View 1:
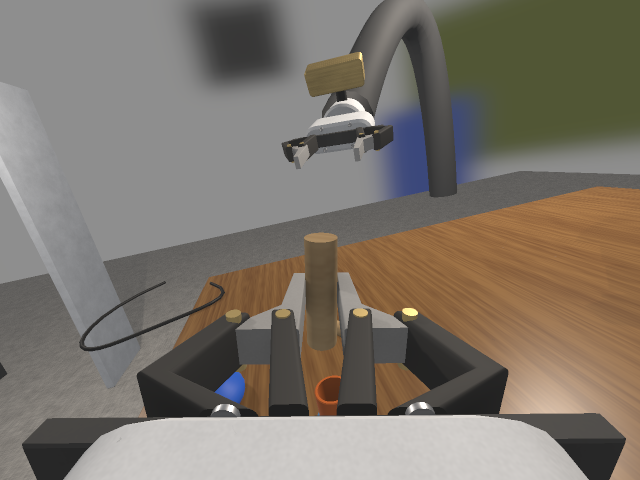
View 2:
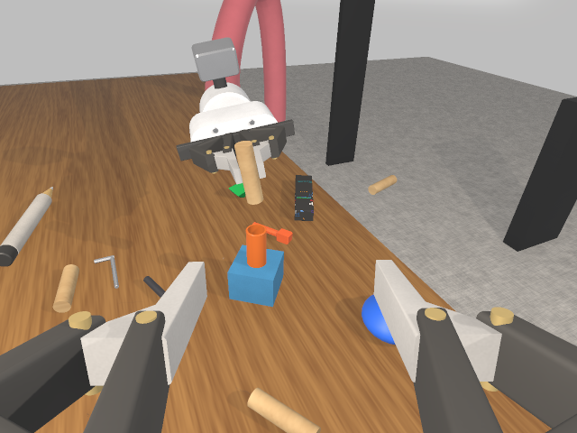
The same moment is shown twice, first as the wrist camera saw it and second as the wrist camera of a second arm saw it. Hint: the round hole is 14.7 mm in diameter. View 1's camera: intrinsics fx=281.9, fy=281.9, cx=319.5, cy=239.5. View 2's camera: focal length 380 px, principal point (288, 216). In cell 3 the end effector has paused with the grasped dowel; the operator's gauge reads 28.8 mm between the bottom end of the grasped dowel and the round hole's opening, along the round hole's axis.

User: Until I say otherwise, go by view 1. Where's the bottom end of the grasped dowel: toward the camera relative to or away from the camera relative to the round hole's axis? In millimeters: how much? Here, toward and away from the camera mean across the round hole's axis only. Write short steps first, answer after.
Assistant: View 1: tip at (321, 340), round hole at (332, 388)
View 2: tip at (255, 200), round hole at (256, 229)
Let g be the gap along the axis, d the offset away from view 1's camera, and s the offset to the right in view 1
s ≈ -0.1 mm
In view 1 it looks 19.9 mm out along the axis: 0.71 g + 0.7 d = 19.9
In view 2 it looks 24.2 mm out along the axis: 0.82 g - 0.55 d - 0.16 s = 24.2
Solving: g = 28.9 mm, d = -0.9 mm
So: toward, 0.9 mm

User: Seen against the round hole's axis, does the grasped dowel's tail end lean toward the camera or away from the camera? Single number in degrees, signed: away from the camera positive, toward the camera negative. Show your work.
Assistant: If it were straight, the grasped dowel would be seen about 54° from end-on
It's seen about 53° from end-on
Its tail end leans 54 - 53 = 1° toward the camera, so its tip points away from the camera
So: -1

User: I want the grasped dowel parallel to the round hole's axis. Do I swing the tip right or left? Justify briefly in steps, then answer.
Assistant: Tip at (321, 340)
30 mm back along its center line: (321, 280)
If it were straight, that would be at (309, 281)
The difference has a component of 11.6 px right
At about 2.36 px/mm, that's 11.6 / 2.36 = 4.9 mm
Its tail end leans asin(4.9 / 30) = 9° that way, so its tip points left
So: right
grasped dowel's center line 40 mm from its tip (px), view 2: (245, 155)
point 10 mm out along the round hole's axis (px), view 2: (255, 219)
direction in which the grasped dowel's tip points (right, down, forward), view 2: [0.13, 0.81, 0.57]
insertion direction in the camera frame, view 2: [-0.03, 0.84, 0.54]
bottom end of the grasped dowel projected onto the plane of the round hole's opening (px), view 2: (255, 229)
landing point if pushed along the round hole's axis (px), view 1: (332, 390)

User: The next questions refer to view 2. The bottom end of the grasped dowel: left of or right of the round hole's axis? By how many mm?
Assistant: left, 0.2 mm
